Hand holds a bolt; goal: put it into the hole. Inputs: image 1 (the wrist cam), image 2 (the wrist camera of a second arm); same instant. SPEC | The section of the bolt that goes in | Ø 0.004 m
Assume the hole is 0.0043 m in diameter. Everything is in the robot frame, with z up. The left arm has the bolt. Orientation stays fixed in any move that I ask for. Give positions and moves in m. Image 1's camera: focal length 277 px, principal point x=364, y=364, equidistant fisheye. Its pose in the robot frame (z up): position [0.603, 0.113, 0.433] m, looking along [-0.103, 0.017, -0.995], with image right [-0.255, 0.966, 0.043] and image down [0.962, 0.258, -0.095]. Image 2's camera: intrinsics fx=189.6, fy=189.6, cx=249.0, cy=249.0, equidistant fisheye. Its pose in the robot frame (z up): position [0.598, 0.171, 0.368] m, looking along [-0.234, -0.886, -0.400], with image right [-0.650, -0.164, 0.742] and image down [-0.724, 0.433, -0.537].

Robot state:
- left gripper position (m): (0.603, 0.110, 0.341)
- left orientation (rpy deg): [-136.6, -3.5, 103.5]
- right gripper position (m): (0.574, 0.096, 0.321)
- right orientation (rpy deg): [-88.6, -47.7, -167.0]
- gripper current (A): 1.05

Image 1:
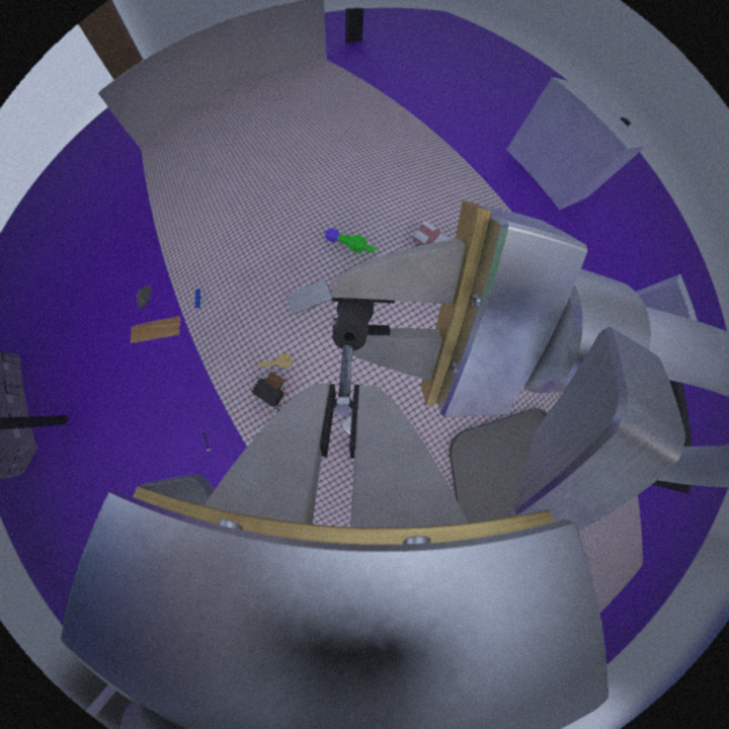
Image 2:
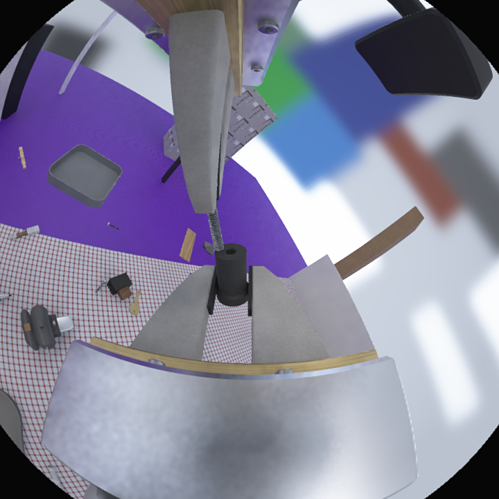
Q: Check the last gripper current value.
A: 1.05 A
